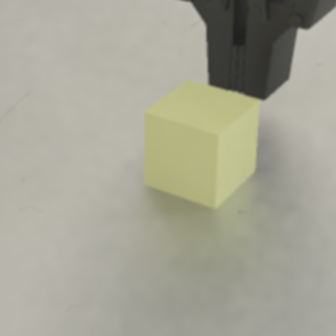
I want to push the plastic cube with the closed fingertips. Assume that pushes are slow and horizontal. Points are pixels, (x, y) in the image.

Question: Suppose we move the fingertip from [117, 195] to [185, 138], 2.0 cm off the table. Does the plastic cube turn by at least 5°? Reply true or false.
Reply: false
